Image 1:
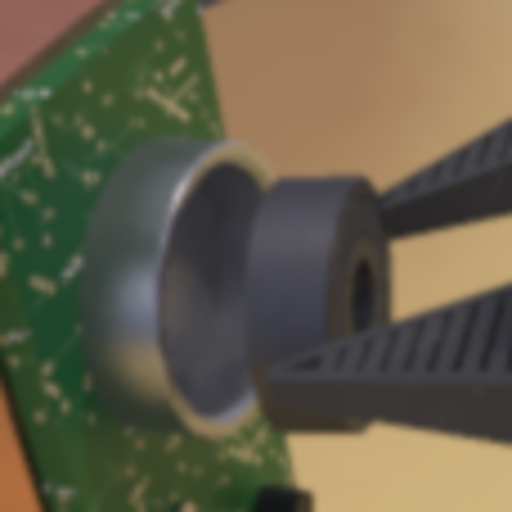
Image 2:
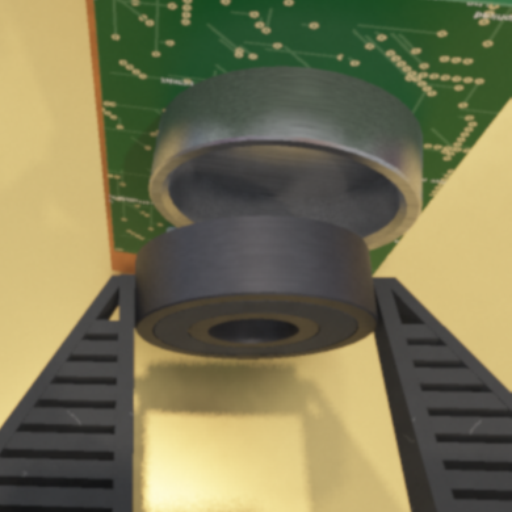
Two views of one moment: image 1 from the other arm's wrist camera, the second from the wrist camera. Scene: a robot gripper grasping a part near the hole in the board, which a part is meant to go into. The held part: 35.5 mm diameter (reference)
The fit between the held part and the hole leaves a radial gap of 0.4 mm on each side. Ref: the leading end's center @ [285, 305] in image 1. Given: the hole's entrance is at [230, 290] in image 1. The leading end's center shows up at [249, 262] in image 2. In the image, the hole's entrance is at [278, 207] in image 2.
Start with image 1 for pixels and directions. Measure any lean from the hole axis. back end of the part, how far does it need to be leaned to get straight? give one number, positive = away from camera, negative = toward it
-8°
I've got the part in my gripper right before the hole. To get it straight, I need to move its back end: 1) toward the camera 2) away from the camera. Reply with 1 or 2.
1
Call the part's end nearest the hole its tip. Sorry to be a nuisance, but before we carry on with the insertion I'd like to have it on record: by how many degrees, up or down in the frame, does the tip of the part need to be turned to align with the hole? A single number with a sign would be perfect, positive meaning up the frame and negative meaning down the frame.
+4°
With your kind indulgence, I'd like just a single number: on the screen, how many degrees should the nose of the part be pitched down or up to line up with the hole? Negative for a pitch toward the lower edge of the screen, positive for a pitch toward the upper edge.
+4°
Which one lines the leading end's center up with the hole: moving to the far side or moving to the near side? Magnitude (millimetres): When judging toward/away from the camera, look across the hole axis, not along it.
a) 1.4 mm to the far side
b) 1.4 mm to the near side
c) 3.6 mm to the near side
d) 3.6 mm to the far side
d
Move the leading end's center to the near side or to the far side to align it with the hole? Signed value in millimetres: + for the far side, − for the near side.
3.6
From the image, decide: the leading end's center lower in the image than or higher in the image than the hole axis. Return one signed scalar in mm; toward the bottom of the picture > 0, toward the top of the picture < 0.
1.5
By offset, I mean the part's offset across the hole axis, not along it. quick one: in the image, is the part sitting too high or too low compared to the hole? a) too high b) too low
b
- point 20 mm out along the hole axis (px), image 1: [359, 300]
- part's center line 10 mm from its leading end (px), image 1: [356, 305]
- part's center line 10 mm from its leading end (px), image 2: [252, 324]
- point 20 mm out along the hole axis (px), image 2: [267, 325]
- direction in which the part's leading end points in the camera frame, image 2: [0.03, -0.91, 0.41]
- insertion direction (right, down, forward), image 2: [0.18, -0.90, 0.41]
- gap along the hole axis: 10.6 mm
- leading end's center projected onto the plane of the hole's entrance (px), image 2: [255, 202]
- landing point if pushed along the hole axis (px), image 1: [218, 300]
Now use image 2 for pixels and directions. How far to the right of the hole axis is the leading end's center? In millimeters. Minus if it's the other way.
-3.7
